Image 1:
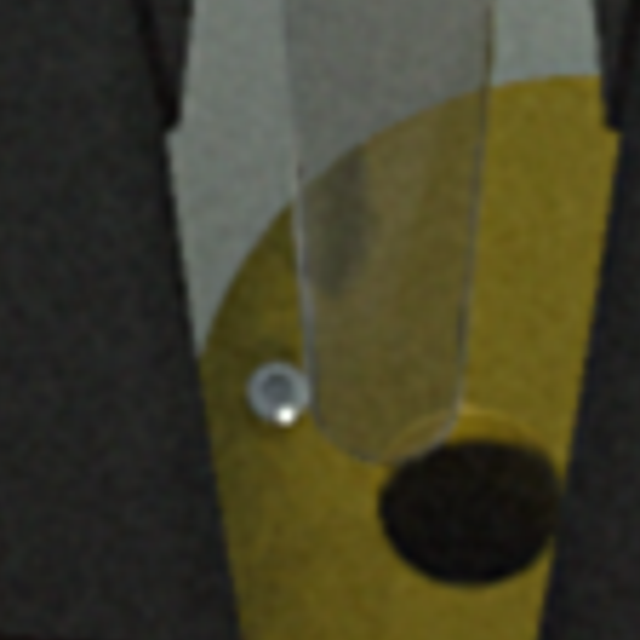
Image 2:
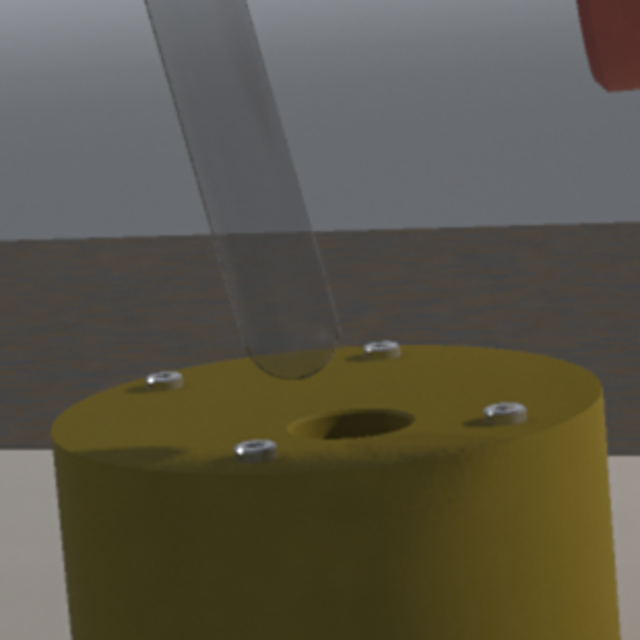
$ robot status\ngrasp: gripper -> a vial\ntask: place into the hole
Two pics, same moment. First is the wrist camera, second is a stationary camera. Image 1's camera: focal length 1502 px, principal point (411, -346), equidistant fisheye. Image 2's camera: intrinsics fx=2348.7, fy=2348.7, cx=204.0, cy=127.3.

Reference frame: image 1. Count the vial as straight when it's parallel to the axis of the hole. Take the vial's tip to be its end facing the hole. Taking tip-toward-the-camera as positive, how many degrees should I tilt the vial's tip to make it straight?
-12 degrees
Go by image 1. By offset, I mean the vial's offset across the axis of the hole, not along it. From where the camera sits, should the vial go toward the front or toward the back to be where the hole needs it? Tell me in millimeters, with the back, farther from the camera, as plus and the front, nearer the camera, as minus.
-4 mm
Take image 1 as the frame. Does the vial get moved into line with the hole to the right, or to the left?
right
